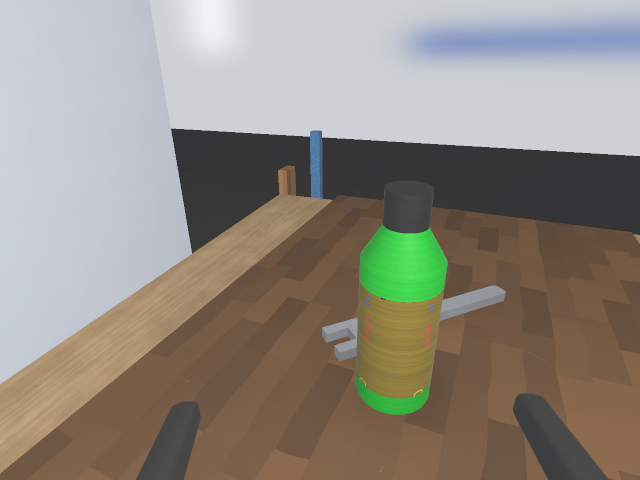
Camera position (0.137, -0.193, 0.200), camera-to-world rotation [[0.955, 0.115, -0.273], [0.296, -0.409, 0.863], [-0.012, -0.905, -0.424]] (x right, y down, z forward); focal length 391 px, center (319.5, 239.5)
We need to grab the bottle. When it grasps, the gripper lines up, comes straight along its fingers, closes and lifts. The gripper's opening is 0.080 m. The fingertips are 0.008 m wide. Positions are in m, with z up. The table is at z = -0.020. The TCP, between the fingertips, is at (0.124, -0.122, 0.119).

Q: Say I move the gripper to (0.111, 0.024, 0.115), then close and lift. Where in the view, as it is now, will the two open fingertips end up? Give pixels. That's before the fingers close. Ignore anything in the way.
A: (322, 216) and (457, 214)

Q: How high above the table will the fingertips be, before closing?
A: 0.135 m

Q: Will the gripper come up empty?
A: No
